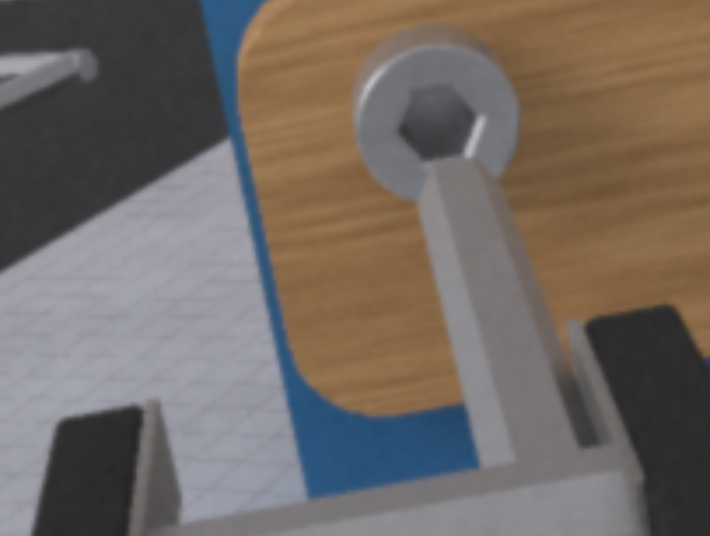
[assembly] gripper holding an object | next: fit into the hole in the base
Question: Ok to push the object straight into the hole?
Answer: Yes. It's lined up and straight, so guide it straight in.
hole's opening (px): (438, 126)
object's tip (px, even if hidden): (459, 194)
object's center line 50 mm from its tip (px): (510, 357)
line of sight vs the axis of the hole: 15°
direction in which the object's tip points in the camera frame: [0.02, -0.32, 0.95]

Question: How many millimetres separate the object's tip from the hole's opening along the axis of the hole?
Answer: Can't tell exactly when looking along the axis: probably 20 to 47 mm. A side view would help.
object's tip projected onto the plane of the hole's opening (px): (438, 126)
